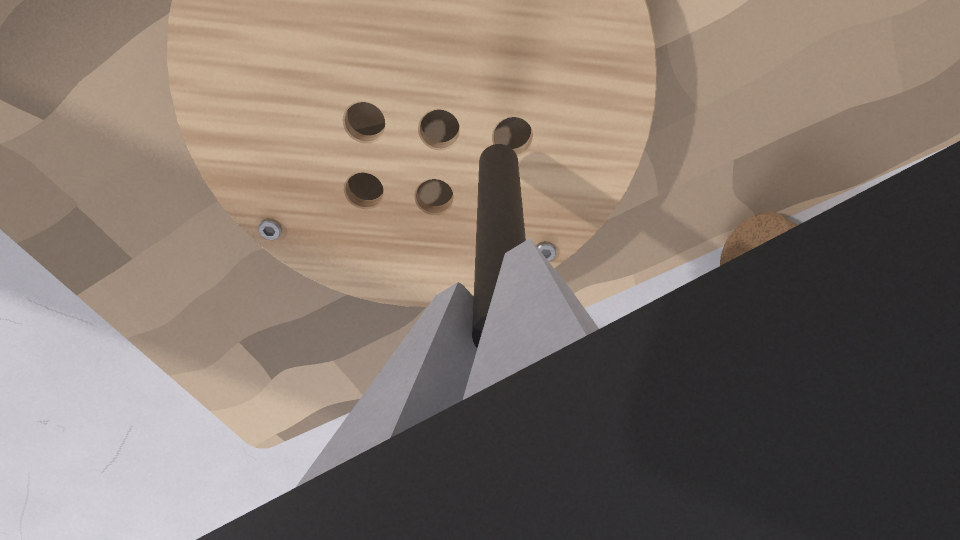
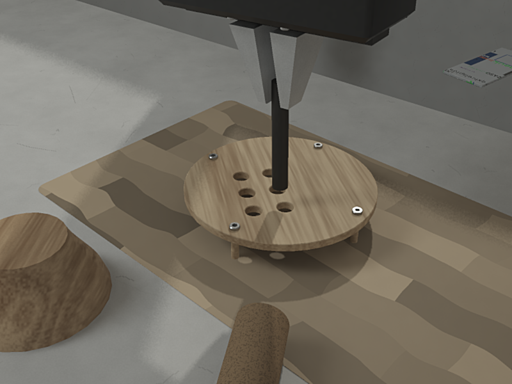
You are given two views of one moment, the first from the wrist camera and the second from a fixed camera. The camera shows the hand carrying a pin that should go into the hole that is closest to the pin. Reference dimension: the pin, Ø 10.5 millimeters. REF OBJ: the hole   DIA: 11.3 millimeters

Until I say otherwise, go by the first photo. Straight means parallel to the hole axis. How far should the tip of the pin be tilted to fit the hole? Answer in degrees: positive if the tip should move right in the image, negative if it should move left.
-2.4°

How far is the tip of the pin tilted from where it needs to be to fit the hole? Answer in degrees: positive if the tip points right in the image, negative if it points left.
+2.4°

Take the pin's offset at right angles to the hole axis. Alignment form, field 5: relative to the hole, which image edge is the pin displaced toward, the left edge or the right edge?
Left edge

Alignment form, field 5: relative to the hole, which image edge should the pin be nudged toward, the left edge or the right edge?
Right edge

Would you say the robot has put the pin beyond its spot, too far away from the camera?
Yes

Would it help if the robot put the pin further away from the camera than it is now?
No

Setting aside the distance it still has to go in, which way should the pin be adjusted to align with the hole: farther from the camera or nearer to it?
Nearer
